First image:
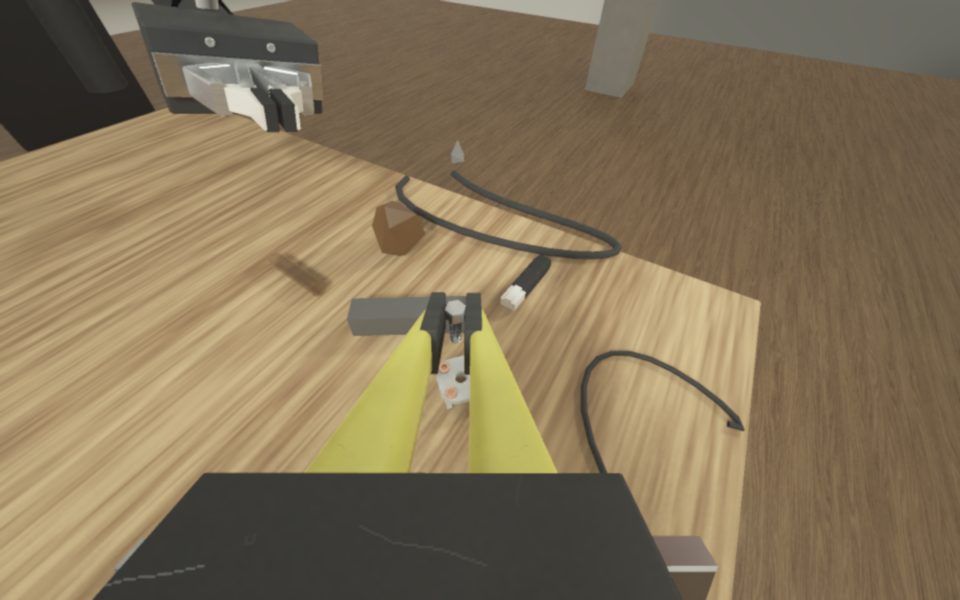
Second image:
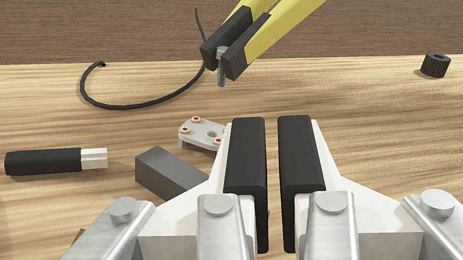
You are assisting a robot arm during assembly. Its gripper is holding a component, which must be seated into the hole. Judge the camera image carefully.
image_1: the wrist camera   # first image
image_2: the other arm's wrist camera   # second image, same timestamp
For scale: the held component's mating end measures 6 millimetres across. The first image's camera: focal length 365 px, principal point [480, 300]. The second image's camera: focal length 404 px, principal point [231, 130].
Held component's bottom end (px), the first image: [455, 339]
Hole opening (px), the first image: [460, 377]
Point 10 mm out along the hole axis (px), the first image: [460, 367]
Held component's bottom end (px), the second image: [220, 85]
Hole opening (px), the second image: [212, 133]
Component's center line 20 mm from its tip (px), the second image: [223, 55]
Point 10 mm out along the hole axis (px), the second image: [214, 121]
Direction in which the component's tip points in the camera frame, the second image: [-0.10, 0.85, 0.52]
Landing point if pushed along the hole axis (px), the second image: [214, 135]
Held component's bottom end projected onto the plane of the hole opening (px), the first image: [457, 377]

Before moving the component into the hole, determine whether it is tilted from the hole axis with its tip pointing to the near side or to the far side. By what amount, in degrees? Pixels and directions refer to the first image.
0.0°

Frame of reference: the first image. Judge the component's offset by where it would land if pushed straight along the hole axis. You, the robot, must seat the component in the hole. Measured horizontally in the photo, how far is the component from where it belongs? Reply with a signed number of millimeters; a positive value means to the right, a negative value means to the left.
-2.0 mm

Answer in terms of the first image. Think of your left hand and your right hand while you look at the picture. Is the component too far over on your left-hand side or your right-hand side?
It's too far over on the left-hand side.

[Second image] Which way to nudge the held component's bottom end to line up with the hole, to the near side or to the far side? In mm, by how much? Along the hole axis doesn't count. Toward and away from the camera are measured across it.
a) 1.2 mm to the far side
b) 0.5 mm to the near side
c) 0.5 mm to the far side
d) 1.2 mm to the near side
a

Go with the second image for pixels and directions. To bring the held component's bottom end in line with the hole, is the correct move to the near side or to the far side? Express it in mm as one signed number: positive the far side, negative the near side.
1.2
